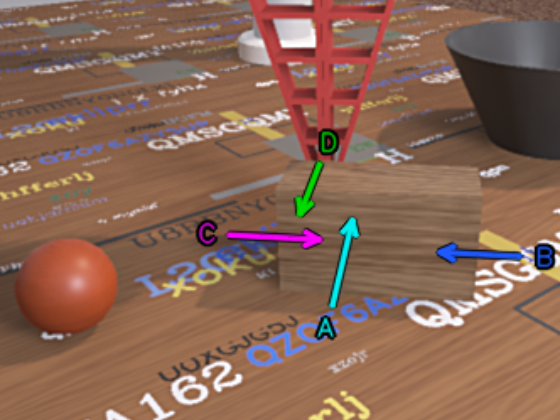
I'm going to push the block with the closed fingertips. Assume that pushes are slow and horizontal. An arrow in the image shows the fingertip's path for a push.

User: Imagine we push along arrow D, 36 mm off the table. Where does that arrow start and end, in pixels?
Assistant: From (319, 163) to (300, 213)

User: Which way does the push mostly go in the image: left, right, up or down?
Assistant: down

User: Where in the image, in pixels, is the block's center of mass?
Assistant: (379, 228)

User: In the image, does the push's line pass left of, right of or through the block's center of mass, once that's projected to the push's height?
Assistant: Left of it

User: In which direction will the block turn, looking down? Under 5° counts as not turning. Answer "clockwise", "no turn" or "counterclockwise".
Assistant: counterclockwise
